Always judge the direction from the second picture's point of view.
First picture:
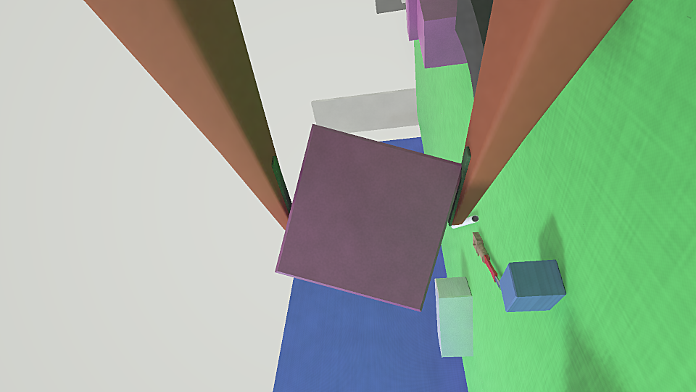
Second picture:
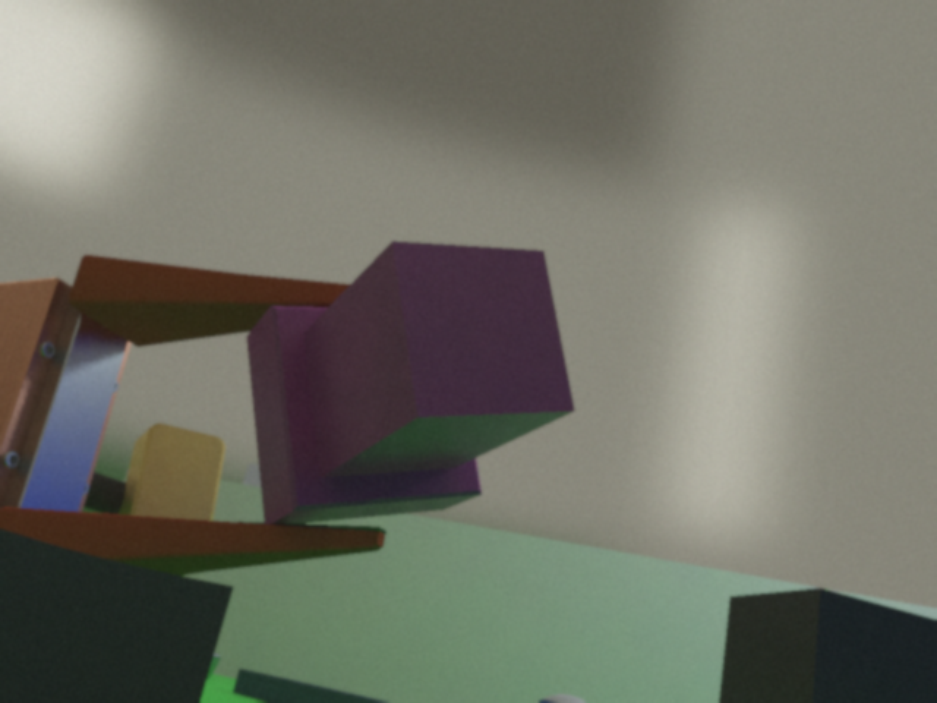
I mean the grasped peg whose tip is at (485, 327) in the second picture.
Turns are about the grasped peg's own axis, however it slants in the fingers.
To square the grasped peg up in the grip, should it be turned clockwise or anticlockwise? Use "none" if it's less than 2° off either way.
Clockwise
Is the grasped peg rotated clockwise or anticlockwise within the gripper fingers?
Anticlockwise
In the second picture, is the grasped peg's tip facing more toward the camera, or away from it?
Toward
